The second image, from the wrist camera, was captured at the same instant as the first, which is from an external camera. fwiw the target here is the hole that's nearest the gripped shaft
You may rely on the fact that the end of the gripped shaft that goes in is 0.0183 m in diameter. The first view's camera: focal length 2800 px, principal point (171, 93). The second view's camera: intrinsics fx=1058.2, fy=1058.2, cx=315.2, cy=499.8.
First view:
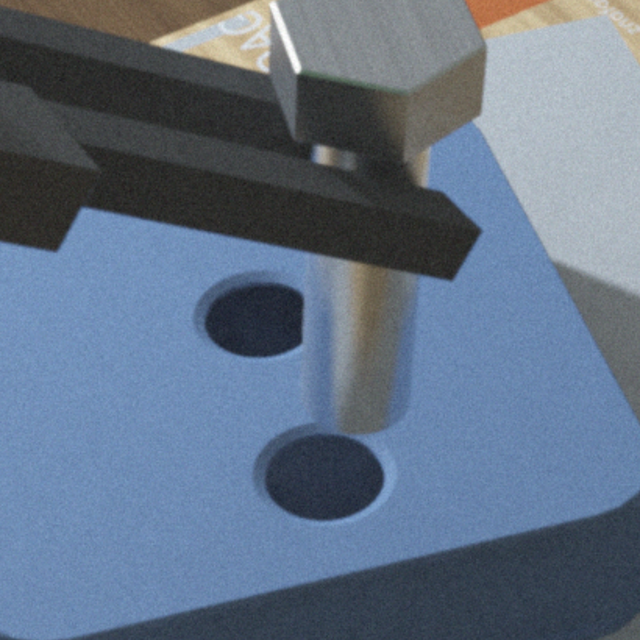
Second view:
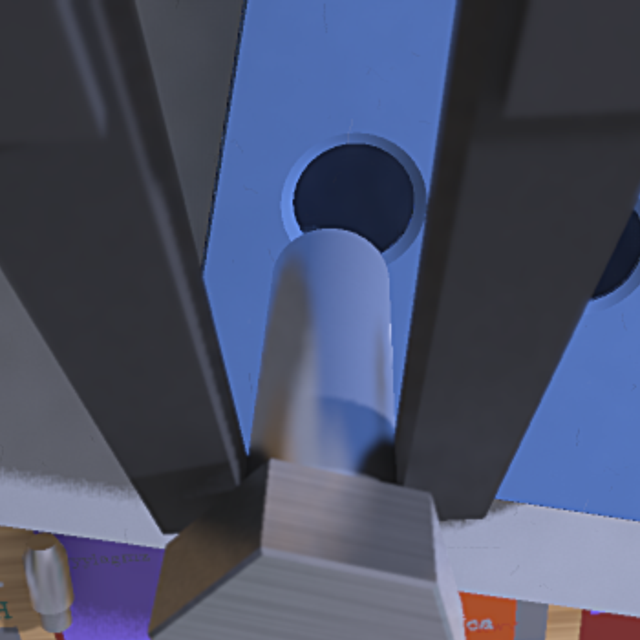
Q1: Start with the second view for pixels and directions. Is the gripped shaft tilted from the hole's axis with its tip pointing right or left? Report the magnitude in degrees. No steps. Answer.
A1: right, 4°
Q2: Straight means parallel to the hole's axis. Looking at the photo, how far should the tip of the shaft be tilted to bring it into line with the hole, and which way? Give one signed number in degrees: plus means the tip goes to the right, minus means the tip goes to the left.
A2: -4°
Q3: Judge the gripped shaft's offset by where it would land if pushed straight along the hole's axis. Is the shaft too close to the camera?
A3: No.
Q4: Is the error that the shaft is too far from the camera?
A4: Yes
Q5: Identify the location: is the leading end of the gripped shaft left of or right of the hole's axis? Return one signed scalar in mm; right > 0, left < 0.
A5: -5.0
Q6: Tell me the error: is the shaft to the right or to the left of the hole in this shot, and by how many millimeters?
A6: To the left, 5.0 millimeters
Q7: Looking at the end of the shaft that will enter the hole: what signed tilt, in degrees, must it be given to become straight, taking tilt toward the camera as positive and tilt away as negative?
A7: -2°
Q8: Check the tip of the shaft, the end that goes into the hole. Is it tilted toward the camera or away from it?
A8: Toward the camera
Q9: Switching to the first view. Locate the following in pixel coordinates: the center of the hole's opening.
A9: (324, 472)
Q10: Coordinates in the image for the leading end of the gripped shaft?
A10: (354, 403)
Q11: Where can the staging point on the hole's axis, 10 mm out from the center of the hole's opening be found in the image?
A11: (322, 431)
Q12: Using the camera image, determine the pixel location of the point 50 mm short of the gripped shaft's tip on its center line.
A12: (368, 176)
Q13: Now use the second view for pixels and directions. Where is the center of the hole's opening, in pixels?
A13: (354, 206)
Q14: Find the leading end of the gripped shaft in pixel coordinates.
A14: (330, 276)
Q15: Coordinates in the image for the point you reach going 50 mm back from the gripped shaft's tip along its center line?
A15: (321, 477)
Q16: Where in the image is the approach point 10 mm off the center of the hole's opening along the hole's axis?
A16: (357, 230)
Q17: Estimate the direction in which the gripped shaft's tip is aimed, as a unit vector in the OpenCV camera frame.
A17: [0.03, -0.65, 0.76]
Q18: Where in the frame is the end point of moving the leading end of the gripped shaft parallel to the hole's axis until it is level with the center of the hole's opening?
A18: (326, 229)
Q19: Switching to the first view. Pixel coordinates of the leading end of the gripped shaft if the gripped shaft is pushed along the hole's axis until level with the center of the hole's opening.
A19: (358, 481)
